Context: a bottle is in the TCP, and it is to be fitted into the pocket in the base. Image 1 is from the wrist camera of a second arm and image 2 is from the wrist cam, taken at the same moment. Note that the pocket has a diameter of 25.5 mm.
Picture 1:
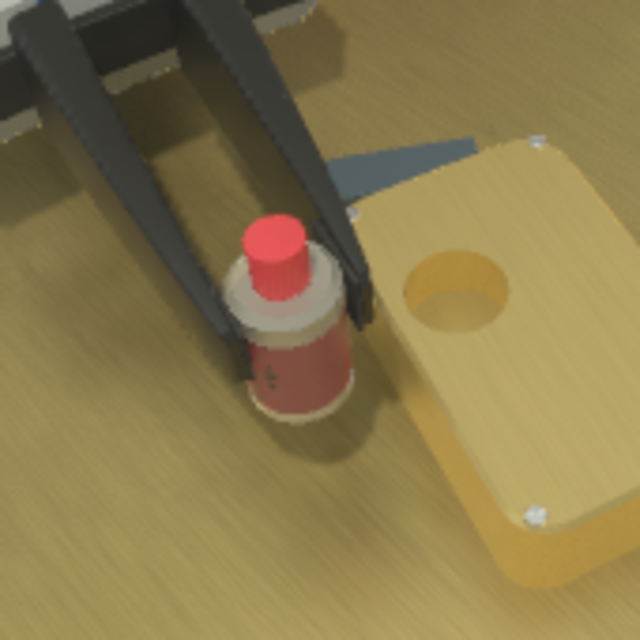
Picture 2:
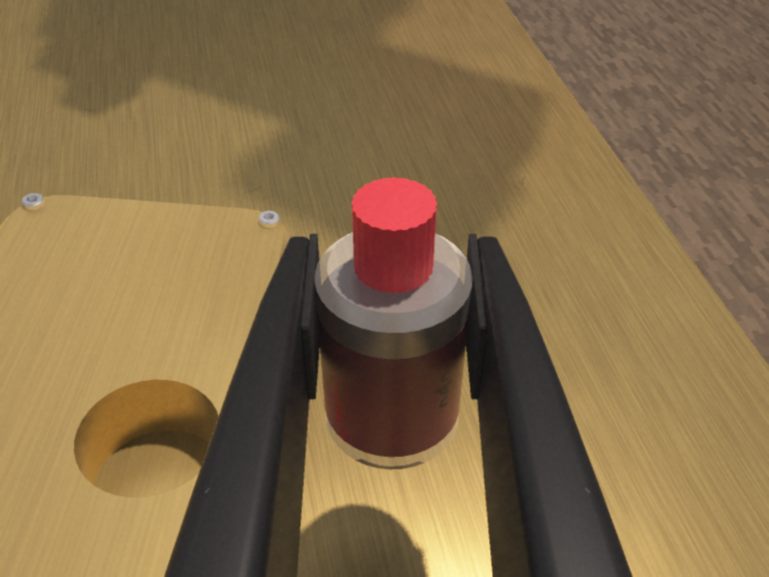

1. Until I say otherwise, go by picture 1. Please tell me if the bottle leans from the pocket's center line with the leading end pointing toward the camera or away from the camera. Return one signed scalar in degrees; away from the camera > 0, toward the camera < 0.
-1
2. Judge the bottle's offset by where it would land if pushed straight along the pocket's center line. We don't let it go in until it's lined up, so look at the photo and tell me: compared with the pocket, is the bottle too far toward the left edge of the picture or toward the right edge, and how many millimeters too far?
Toward the left edge, 39 mm
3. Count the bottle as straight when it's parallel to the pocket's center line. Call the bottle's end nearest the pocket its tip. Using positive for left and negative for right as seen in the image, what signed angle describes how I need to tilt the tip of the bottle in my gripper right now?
-3°
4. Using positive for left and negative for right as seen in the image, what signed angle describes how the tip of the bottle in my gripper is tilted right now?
3°
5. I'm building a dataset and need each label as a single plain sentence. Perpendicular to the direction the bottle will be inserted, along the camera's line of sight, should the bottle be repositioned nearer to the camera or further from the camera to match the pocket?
It should be repositioned further from the camera.
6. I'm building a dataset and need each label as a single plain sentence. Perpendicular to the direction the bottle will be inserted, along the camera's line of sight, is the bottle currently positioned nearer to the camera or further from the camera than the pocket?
It is positioned nearer to the camera.
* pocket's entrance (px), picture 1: [456, 290]
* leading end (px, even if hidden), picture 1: [301, 382]
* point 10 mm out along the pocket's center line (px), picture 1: [454, 264]
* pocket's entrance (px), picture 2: [148, 434]
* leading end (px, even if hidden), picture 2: [392, 419]
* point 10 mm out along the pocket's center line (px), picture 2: [140, 400]
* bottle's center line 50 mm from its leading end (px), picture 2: [394, 206]
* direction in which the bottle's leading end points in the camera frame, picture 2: [0.00, 0.72, 0.69]
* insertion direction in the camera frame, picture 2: [-0.06, 0.71, 0.70]
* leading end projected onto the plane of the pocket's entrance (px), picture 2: [391, 422]
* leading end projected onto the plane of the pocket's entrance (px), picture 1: [302, 384]
